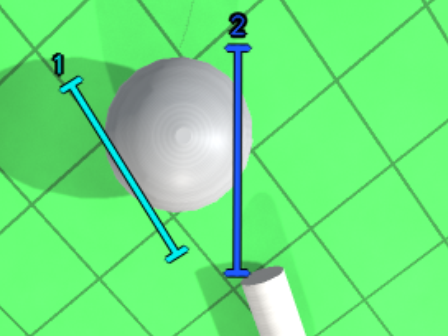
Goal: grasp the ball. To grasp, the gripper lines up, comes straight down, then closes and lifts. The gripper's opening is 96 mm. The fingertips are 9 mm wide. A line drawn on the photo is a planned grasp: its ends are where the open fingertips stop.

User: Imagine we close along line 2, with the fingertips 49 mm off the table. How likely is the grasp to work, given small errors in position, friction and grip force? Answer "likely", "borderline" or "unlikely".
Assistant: unlikely
